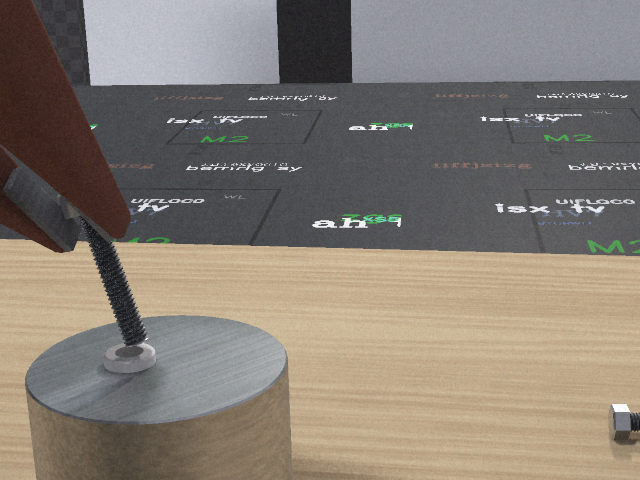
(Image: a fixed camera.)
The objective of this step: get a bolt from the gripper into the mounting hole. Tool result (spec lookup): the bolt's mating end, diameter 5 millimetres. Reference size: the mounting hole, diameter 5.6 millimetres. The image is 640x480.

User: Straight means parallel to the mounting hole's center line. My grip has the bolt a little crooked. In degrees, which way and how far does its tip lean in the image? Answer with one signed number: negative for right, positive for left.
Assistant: -15°

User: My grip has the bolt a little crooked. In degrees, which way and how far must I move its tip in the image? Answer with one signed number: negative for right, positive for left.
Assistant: 15°

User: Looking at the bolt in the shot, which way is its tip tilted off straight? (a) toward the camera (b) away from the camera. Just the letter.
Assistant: a

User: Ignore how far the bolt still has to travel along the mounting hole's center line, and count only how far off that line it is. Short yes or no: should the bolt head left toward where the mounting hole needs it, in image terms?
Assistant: Yes
